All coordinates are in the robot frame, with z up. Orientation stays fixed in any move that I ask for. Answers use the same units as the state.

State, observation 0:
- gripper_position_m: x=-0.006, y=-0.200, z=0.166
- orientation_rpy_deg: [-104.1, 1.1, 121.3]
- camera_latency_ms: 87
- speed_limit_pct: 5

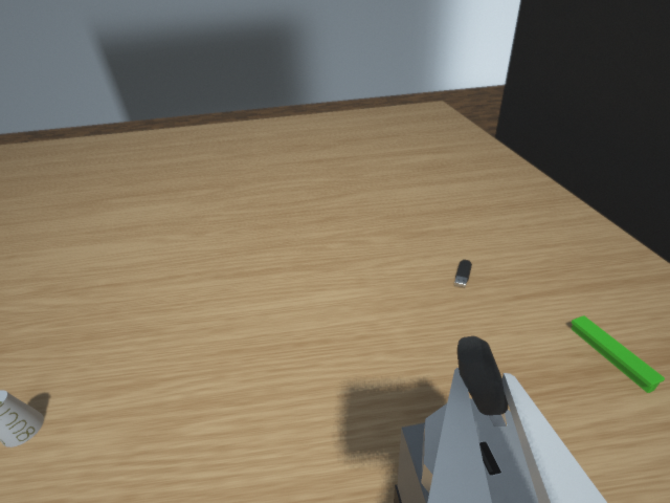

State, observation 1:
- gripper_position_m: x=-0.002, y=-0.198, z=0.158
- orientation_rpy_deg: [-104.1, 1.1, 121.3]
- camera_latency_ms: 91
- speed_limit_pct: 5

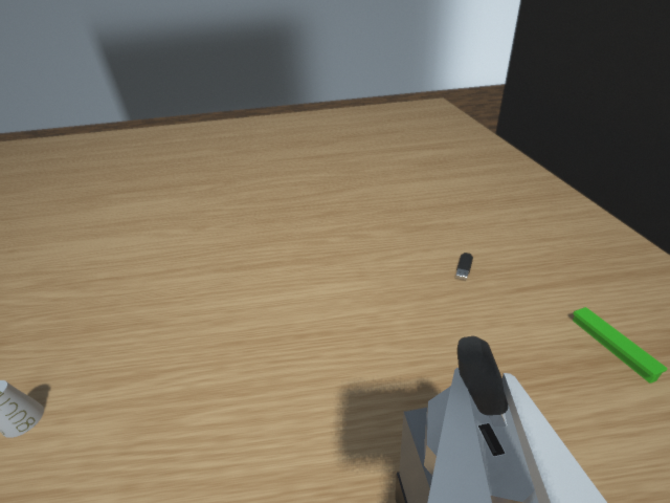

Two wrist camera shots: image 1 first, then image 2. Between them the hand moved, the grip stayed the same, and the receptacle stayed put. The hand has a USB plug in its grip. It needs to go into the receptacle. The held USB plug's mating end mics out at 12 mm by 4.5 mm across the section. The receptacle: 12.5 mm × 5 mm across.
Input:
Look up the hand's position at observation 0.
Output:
x=-0.006, y=-0.200, z=0.166
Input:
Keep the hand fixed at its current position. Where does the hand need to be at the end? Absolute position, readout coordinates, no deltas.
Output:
x=-0.002, y=-0.198, z=0.158
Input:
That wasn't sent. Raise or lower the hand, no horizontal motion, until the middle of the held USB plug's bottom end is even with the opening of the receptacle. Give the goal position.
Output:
x=-0.002, y=-0.198, z=0.140
